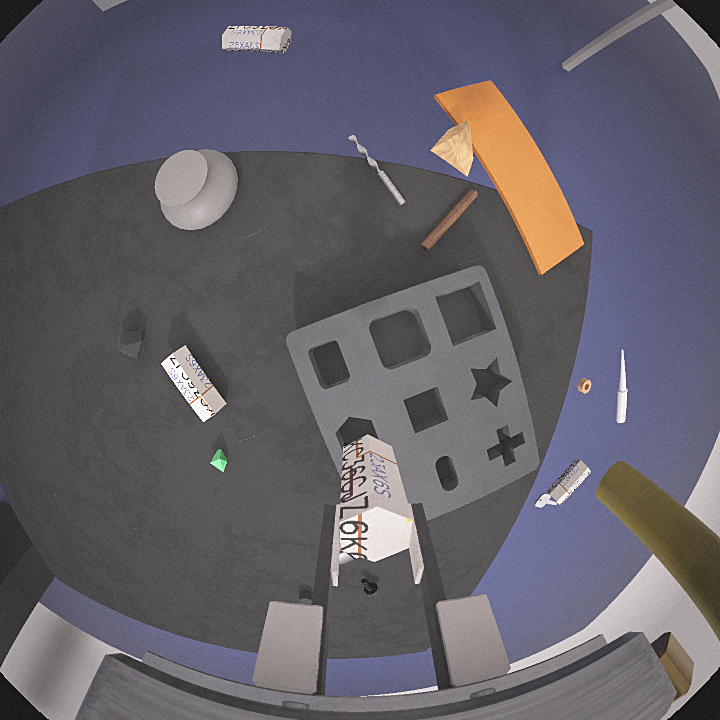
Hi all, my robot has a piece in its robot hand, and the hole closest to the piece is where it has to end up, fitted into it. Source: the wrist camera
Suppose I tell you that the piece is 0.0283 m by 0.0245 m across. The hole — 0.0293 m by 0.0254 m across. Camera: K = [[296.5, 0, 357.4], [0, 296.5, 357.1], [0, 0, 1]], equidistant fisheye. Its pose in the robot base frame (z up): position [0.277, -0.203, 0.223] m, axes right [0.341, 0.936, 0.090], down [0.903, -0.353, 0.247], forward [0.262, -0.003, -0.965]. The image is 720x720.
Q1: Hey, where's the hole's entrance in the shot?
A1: [357, 436]
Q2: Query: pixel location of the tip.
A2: [367, 459]
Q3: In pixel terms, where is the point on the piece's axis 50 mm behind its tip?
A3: [374, 524]
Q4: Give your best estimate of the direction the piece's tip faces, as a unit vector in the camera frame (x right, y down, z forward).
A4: [-0.02, -0.17, 0.98]
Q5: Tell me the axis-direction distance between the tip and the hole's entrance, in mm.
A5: 45.9 mm
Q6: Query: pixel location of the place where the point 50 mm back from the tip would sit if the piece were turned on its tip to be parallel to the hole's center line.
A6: [373, 509]
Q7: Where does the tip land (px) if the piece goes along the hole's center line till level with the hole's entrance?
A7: [364, 433]
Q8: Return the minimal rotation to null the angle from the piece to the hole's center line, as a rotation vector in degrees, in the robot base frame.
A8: [-2, -8, 0]
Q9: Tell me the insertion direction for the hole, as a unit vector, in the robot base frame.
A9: [0.23, 0.00, -0.97]
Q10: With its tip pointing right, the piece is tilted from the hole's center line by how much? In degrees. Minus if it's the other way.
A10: -0.2
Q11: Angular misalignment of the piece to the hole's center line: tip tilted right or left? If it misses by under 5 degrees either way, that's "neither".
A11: neither
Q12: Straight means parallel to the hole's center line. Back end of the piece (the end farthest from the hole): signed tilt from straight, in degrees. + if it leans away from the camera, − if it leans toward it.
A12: 7.9°
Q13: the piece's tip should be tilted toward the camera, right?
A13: no
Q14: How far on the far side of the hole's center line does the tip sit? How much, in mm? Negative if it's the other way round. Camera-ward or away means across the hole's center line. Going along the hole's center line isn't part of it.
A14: -1.8
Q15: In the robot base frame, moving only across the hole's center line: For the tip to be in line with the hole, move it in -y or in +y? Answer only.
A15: -y
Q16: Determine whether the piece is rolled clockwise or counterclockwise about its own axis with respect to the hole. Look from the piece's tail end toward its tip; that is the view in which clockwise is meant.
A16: Clockwise
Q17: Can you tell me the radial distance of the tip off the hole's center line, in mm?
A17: 5.3 mm
